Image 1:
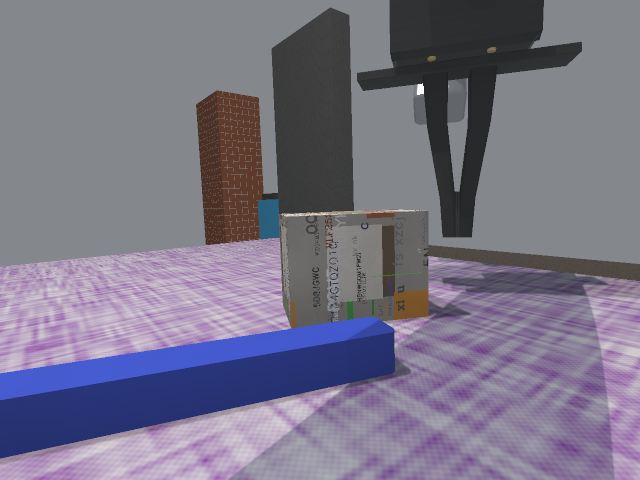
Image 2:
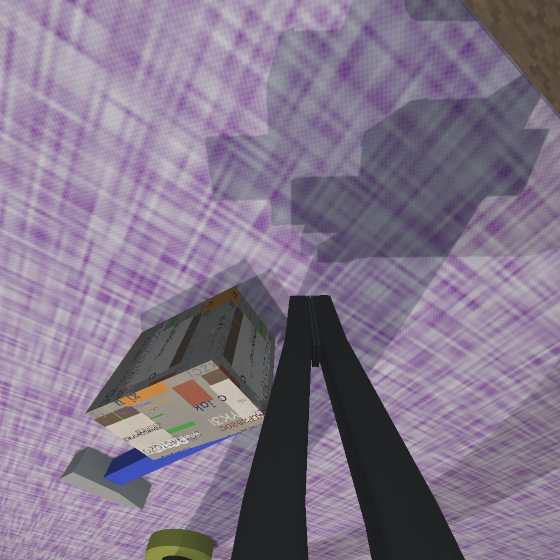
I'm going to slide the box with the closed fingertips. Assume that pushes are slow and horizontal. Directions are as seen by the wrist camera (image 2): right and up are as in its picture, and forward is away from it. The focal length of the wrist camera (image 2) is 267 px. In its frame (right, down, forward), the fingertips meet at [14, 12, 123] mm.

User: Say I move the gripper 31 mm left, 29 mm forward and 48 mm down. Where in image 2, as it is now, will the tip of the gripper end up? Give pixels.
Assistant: [249, 385]

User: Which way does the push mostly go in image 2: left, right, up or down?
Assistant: down

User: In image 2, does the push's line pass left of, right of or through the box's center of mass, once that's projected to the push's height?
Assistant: Right of it

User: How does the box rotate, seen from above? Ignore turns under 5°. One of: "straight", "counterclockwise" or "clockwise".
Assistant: clockwise
